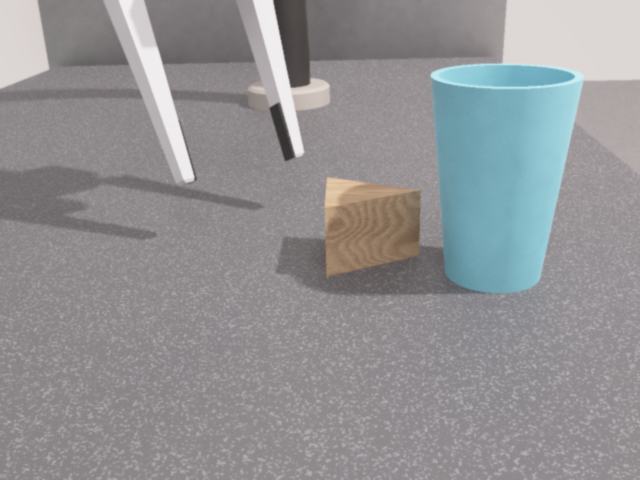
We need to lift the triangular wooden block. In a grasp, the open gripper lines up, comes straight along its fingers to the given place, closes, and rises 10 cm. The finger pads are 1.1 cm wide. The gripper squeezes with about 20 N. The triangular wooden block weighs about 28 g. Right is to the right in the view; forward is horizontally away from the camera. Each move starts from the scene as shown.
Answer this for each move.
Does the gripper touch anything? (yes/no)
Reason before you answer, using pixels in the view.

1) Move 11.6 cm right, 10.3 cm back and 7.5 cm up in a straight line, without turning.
Path of the gripper's tip: (243, 170) to (478, 61)
Height above the table: 3.4 cm to 11.0 cm
After 12.1 cm, a finger hits the cup at (451, 87).
Answer: yes

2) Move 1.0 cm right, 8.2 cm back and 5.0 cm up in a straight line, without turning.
Path of the gripper's tip: (243, 170) to (240, 116)
Height above the table: 3.4 cm to 8.5 cm
Nothing is in the way.
Answer: no

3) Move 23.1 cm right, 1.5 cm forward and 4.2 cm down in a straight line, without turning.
Path of the gripper's tip: (243, 170) to (611, 215)
Height above the table: 3.4 cm to -0.7 cm
After 18.2 cm, a finger hits the table at (557, 195).
Answer: yes

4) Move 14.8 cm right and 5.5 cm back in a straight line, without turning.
Path of the gripper's tip: (243, 170) to (513, 192)
Height above the table: 3.4 cm to 3.4 cm
After 7.9 cm, a finger hits the triangular wooden block at (327, 190).
Answer: yes
